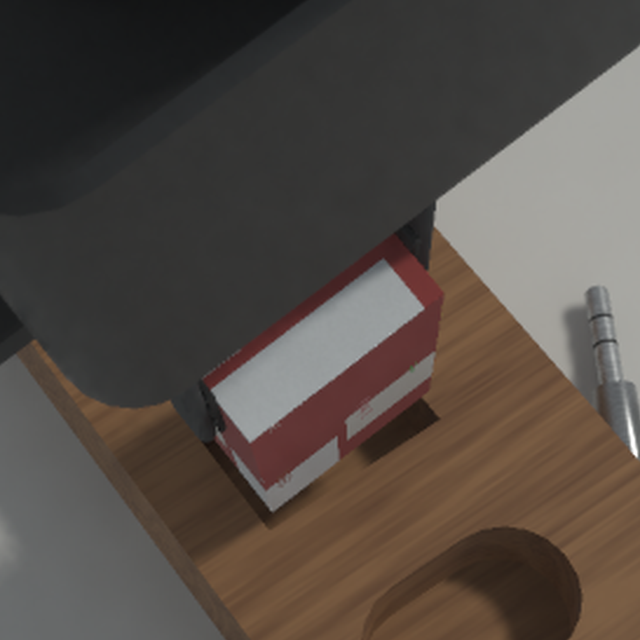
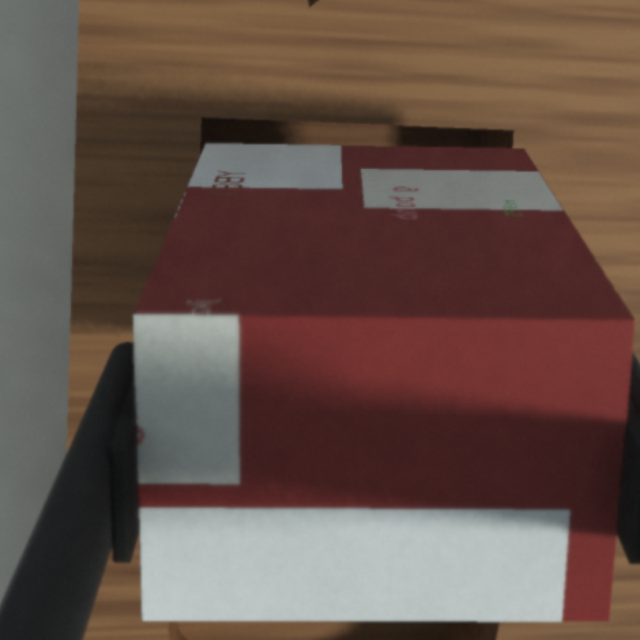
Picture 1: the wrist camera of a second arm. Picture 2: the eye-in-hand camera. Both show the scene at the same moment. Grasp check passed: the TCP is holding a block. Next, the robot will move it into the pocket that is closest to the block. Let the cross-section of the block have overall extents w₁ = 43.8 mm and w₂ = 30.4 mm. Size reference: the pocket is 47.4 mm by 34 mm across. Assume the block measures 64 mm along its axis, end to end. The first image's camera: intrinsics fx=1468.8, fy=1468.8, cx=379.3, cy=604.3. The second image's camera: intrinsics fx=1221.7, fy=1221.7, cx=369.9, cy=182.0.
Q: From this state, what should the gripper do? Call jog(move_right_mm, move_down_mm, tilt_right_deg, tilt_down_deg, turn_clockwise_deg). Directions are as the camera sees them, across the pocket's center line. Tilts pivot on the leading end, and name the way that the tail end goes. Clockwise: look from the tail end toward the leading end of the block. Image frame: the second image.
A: jog(1.0, -0.4, 8, -10, 2)
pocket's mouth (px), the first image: x=312, y=419
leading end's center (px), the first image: x=308, y=398
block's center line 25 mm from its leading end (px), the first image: x=303, y=365
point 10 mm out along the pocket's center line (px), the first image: x=311, y=398
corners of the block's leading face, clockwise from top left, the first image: x=187, y=405, x=343, y=286, x=429, y=391, x=272, y=512
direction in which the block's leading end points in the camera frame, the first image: [-0.01, 0.13, 0.99]
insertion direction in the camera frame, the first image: [-0.01, 0.35, 0.94]
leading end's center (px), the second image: x=363, y=250
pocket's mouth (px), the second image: x=356, y=237
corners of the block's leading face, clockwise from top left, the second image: x=206, y=143, x=523, y=148, x=512, y=352, x=208, y=349
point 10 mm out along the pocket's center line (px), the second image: x=368, y=245
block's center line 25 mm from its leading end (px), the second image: x=368, y=315
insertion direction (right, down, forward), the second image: [-0.18, -0.08, 0.98]
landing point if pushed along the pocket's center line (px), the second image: x=349, y=239
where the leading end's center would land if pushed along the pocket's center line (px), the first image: x=310, y=423
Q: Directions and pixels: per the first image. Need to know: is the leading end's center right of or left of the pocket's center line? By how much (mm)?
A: 0.6 mm left
